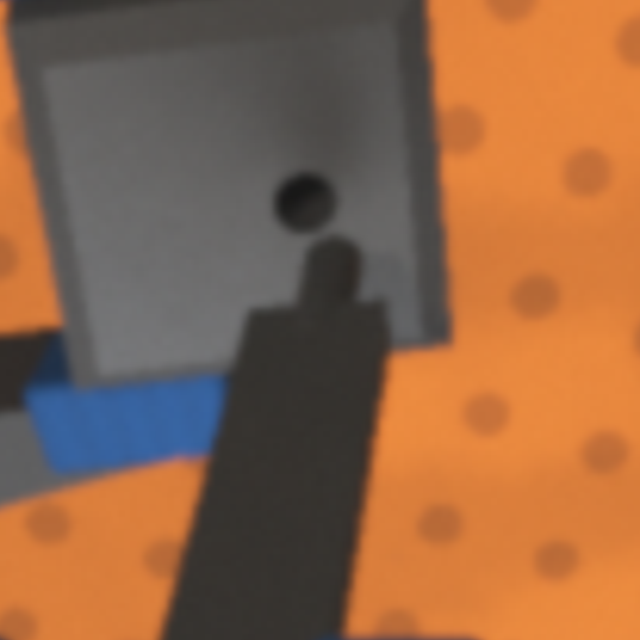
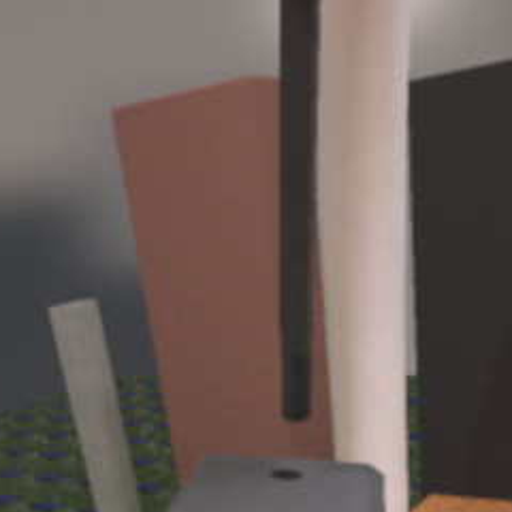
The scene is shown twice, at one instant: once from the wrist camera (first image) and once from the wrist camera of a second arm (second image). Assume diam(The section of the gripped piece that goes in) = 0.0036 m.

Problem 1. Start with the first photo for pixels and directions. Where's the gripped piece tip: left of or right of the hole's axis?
Right

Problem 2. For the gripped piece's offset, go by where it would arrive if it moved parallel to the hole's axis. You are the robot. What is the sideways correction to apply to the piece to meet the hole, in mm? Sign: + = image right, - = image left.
-1.6 mm

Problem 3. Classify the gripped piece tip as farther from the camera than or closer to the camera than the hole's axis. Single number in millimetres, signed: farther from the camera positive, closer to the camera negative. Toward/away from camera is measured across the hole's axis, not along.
0.7

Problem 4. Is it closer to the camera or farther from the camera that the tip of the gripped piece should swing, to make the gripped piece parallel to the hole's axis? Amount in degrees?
Closer, 1 degree
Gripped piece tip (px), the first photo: (334, 261)
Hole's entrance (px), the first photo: (305, 203)
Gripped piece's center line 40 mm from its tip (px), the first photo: (254, 632)
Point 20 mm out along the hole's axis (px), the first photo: (312, 355)
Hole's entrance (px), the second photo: (286, 474)
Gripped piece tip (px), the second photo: (296, 416)
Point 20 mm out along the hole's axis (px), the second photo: (292, 304)
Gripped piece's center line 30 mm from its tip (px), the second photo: (299, 129)
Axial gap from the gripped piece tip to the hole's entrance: 6.9 mm
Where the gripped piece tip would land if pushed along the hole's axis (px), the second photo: (294, 471)
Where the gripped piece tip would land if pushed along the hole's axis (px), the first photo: (331, 212)
